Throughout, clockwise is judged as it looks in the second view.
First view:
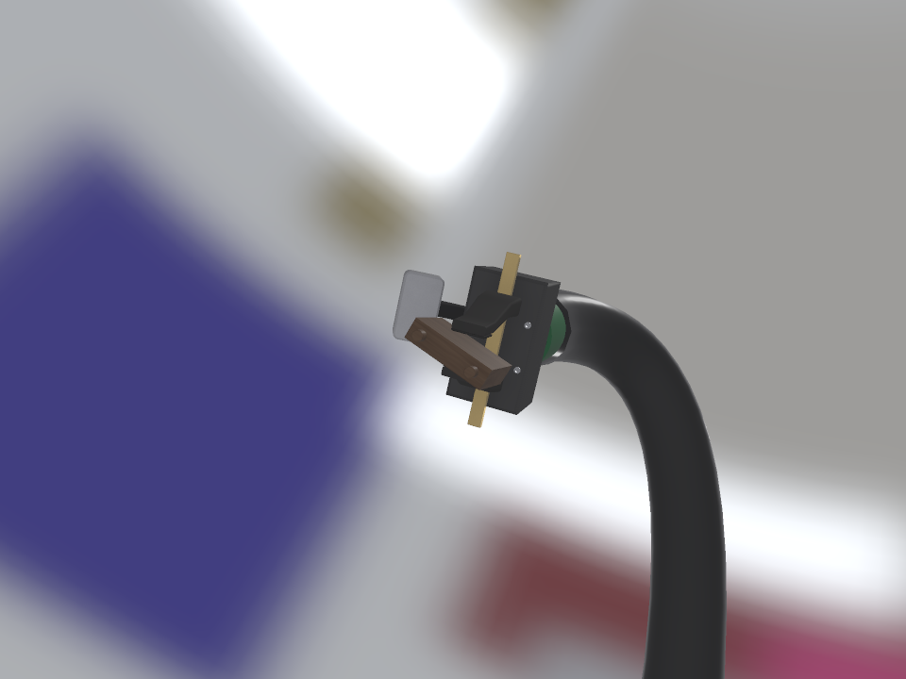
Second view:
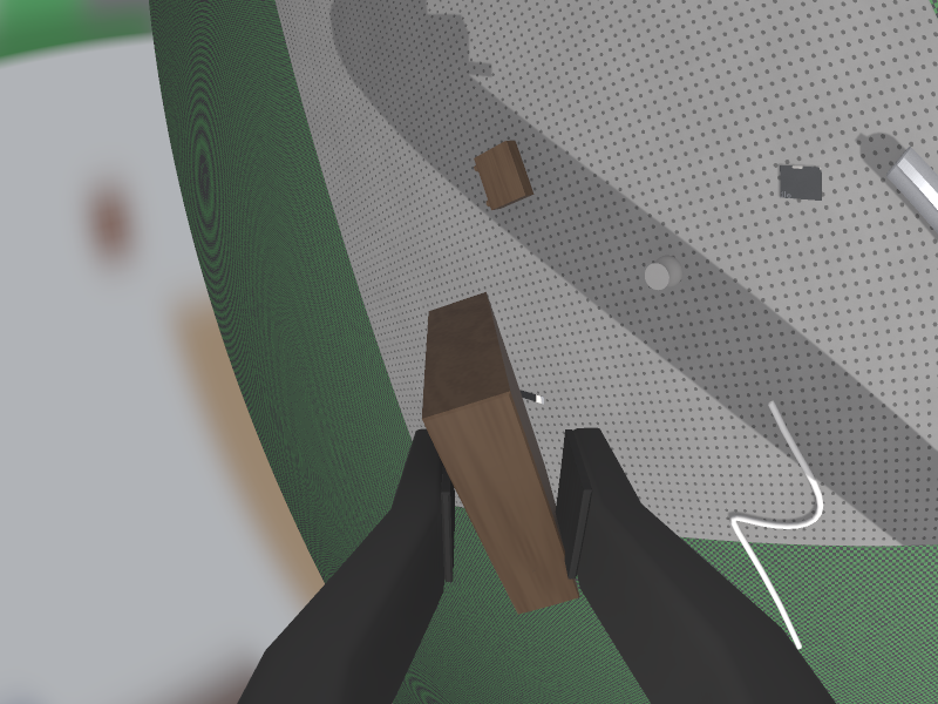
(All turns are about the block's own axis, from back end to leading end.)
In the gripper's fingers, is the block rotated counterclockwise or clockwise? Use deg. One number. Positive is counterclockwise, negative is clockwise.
18.7

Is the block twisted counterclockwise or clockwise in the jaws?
Counterclockwise
